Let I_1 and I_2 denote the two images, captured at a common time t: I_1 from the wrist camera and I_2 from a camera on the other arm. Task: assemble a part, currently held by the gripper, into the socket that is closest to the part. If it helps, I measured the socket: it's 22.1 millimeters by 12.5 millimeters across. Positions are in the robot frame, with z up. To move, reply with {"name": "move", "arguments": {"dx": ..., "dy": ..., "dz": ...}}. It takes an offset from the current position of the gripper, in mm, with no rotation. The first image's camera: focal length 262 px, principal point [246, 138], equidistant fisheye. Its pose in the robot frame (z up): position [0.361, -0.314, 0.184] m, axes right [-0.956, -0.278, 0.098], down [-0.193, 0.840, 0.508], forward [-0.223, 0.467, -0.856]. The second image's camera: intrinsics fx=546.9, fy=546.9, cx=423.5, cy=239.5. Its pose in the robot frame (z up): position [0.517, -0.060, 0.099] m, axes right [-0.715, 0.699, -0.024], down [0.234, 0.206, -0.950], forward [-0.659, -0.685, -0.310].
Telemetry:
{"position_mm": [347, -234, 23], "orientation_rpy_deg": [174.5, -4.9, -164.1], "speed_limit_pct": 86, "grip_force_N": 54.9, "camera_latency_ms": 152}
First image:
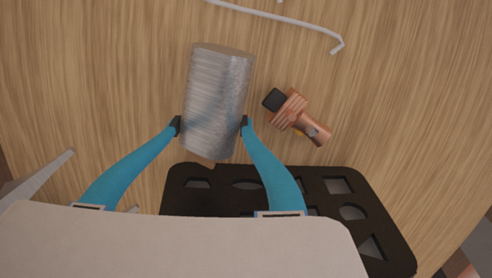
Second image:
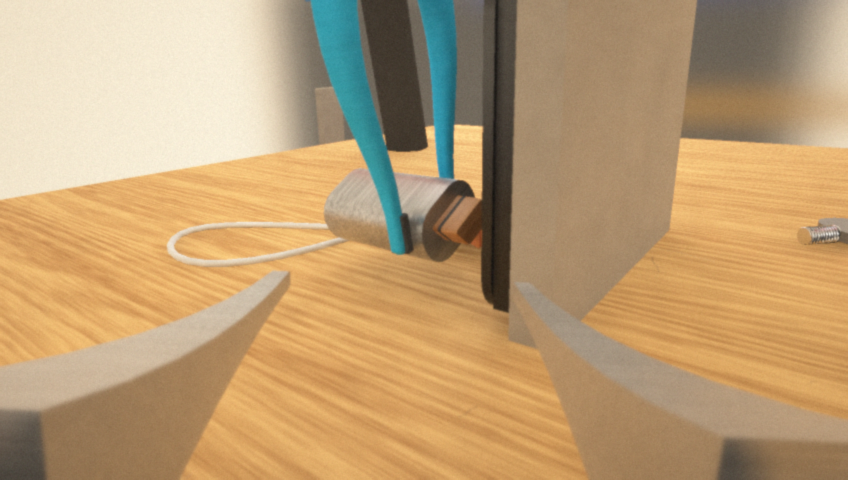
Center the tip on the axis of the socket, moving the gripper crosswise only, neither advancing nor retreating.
{"name": "move", "arguments": {"dx": 4, "dy": 1, "dz": 0}}
